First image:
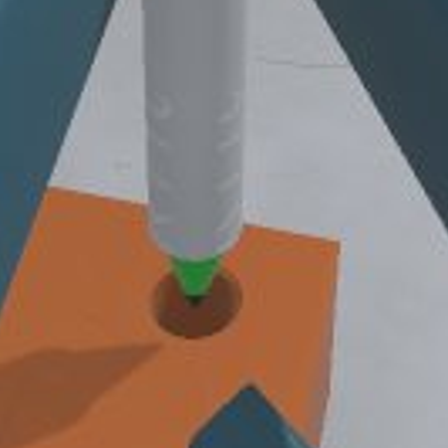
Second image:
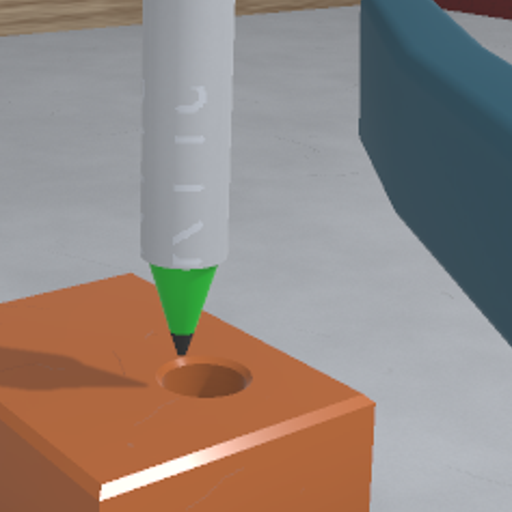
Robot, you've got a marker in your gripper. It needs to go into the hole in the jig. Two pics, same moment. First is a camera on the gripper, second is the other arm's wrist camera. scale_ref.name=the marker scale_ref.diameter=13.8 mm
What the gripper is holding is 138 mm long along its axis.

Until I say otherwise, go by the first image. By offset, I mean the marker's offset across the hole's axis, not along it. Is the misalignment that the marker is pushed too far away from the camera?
No
